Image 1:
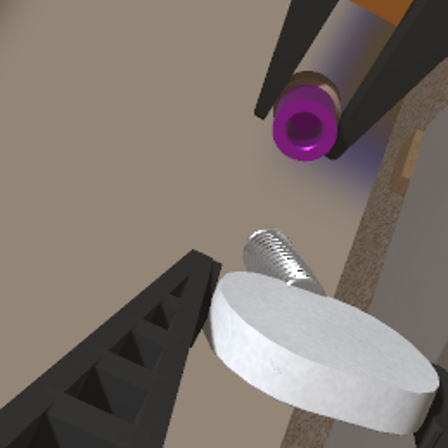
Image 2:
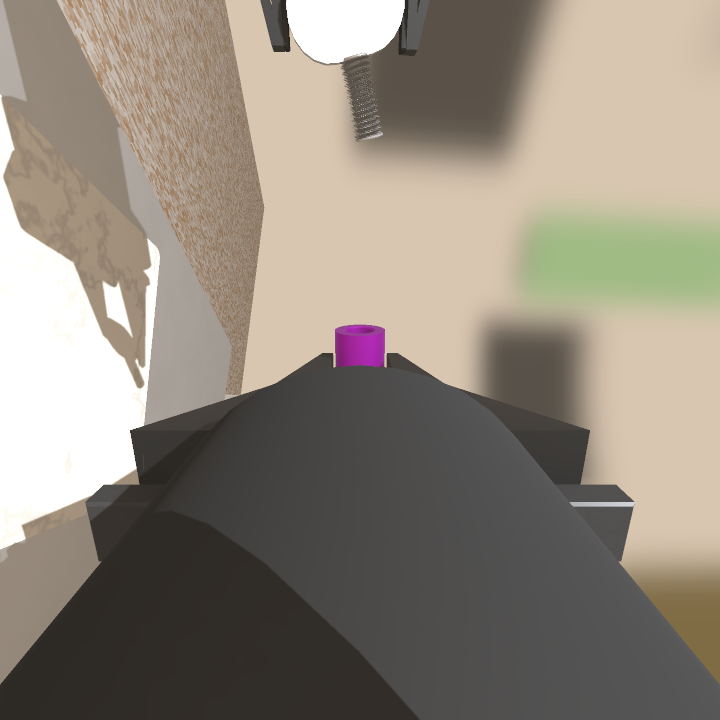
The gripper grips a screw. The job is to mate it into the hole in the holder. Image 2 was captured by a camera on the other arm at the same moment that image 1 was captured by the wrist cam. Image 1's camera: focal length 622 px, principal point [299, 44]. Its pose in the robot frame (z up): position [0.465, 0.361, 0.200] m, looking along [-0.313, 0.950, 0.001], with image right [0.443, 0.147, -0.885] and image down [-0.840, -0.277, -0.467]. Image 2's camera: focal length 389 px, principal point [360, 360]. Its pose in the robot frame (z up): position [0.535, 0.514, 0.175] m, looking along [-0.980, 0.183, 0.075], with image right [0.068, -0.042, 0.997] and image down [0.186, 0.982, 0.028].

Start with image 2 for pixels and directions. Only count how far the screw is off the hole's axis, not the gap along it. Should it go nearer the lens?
Yes
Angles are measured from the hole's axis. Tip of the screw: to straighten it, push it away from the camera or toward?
Toward
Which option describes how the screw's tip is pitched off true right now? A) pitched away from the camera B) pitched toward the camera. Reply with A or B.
A
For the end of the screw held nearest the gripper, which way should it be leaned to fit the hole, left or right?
right
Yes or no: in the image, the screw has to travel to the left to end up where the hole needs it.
Yes
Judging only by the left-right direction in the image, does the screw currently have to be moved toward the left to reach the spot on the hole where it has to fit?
Yes
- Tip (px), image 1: [266, 251]
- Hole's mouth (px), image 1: [304, 130]
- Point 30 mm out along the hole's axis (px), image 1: [299, 171]
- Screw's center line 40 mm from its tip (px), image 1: [335, 370]
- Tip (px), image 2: [369, 138]
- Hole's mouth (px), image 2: [359, 329]
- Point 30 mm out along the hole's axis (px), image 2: [359, 248]
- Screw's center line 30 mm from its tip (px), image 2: [348, 26]
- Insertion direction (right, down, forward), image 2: [0.00, 0.95, 0.30]
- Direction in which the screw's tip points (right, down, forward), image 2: [0.22, 0.82, 0.53]
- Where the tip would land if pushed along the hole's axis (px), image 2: [368, 327]
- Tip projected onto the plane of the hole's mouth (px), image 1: [289, 135]
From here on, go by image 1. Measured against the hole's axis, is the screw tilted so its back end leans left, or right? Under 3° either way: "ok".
Right
